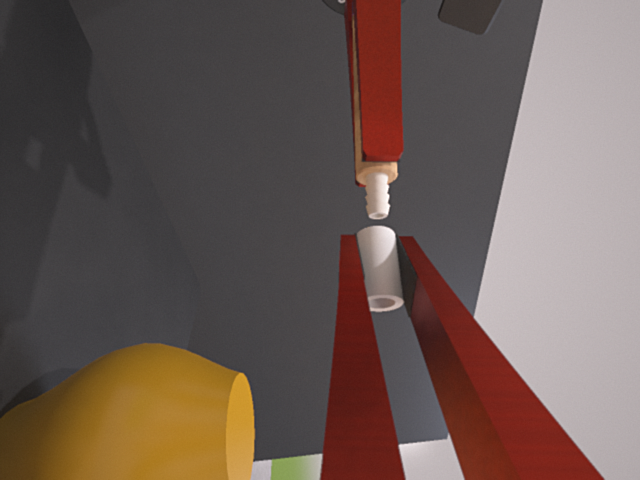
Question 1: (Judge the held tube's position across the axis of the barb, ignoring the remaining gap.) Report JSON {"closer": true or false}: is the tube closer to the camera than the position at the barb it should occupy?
{"closer": true}
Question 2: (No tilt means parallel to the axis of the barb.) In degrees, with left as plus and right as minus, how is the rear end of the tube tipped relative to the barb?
-3°
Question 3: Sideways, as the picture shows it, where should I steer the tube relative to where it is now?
Further right
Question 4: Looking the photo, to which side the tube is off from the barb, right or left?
Left
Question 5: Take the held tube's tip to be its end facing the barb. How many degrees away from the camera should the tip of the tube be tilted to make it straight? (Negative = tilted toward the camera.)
-15°
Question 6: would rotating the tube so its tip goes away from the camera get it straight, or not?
no
